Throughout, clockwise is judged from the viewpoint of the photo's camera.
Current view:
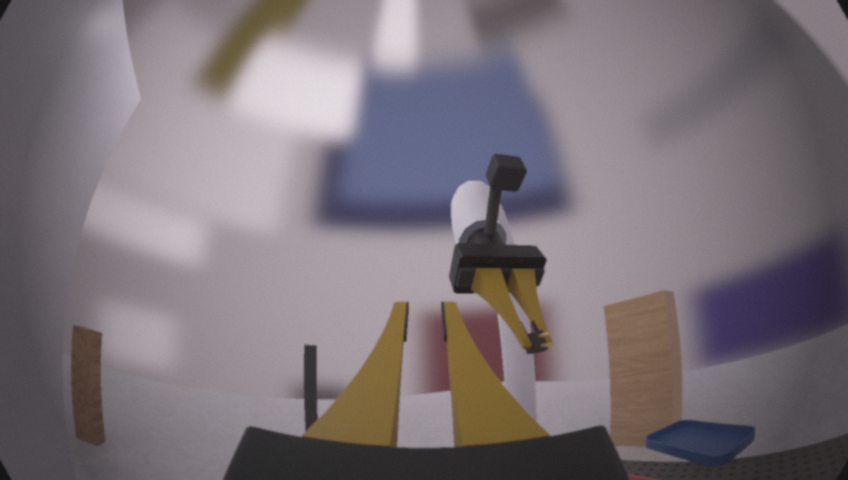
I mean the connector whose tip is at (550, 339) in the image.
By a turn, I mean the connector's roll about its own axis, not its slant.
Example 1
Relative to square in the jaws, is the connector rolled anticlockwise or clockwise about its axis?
anticlockwise
